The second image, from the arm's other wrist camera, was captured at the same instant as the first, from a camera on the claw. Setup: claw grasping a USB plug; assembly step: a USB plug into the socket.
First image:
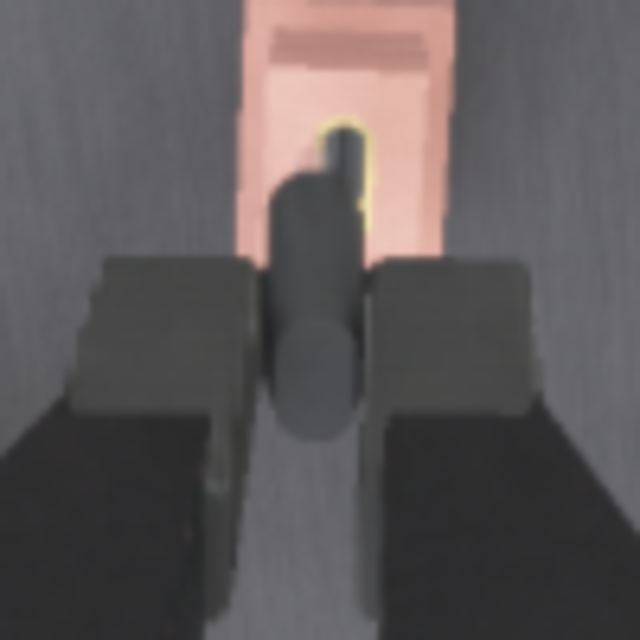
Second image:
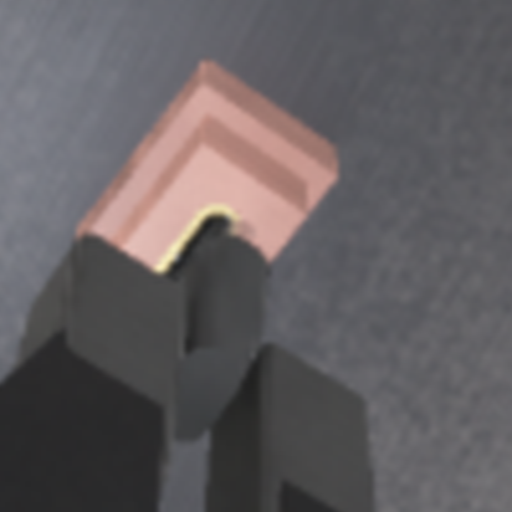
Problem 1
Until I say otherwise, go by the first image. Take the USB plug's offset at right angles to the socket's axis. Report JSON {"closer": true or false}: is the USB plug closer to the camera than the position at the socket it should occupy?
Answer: {"closer": false}

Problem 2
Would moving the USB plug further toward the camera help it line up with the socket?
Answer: Yes

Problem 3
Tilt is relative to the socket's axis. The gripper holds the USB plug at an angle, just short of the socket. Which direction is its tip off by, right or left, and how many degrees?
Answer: Left, 2 degrees

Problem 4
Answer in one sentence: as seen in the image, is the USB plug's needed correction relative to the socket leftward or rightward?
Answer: Its needed correction is rightward.

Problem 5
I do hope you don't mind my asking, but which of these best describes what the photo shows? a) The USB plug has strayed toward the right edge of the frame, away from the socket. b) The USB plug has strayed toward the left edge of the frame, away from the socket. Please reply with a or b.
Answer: b
